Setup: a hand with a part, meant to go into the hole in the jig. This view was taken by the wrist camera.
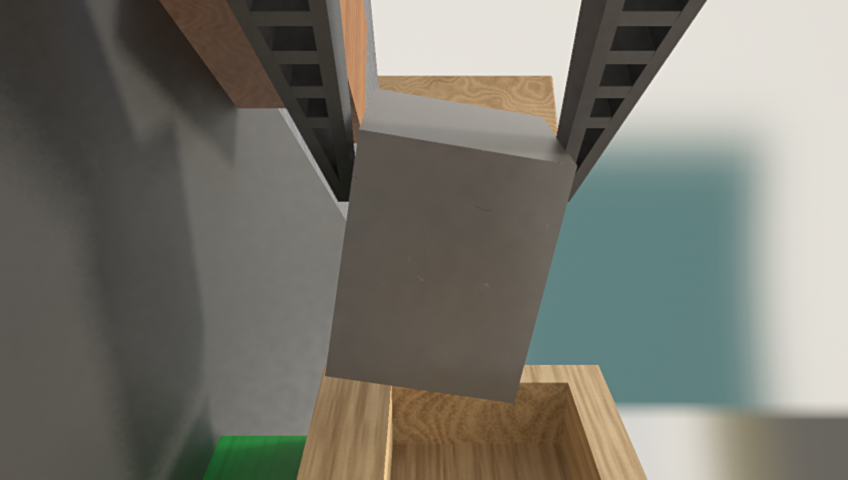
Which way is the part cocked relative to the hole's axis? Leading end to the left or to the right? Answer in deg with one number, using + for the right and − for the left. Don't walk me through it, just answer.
-9.7
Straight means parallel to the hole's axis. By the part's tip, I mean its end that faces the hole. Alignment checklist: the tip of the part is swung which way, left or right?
left
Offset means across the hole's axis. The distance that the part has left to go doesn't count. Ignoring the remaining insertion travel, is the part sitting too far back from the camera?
Yes.
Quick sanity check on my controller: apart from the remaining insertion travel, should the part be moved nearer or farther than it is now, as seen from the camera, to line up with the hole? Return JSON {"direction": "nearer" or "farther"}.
{"direction": "nearer"}
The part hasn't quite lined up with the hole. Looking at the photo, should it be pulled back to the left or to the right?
It should be pulled back to the right.
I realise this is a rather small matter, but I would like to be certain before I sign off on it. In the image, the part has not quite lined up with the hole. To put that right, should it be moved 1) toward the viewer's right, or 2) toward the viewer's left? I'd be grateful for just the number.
1
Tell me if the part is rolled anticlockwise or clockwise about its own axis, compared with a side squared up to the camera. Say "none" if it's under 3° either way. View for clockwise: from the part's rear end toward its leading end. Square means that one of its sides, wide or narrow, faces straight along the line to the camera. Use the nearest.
anticlockwise
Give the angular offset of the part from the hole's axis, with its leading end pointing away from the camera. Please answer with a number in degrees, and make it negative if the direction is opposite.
0.3
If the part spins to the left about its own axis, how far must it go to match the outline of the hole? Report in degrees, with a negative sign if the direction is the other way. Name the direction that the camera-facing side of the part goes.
0.0
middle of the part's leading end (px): (420, 340)
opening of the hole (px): (487, 438)
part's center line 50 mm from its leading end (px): (460, 138)
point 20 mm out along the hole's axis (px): (490, 362)
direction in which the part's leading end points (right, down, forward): [-0.17, 0.91, 0.38]
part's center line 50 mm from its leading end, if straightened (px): (420, 134)
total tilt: 9.7°
